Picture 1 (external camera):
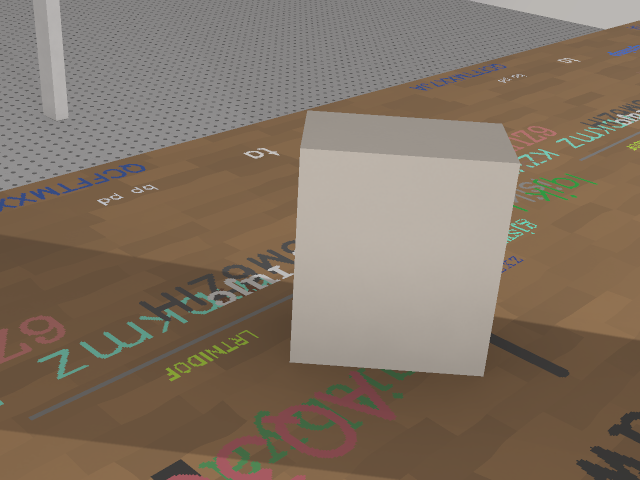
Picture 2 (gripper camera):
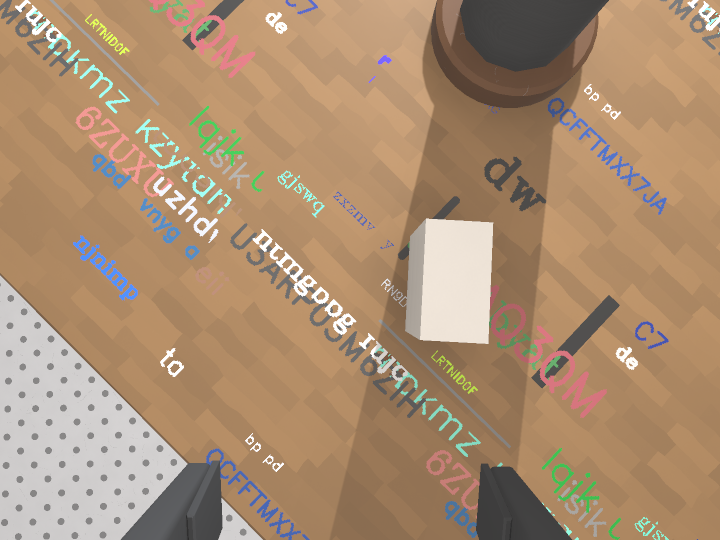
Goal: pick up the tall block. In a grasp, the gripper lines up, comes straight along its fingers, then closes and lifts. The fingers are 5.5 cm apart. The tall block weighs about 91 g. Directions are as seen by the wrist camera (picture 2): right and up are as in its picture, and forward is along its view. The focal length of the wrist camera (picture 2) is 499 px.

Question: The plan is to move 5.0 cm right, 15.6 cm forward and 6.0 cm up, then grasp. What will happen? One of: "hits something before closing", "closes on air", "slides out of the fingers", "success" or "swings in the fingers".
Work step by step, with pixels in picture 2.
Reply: Open fingertips: (398, 247) and (501, 249)
Their height above the table: 2.0 cm
Way in: clear.
The fingers overlap it by 4.6 cm from their tips.
Width at the pads: 3.1 cm
Once gripped, the pads press on it head-on.
Weight: about 91 g
Center of mass: (444, 283)
The pads can hold that.
Answer: success
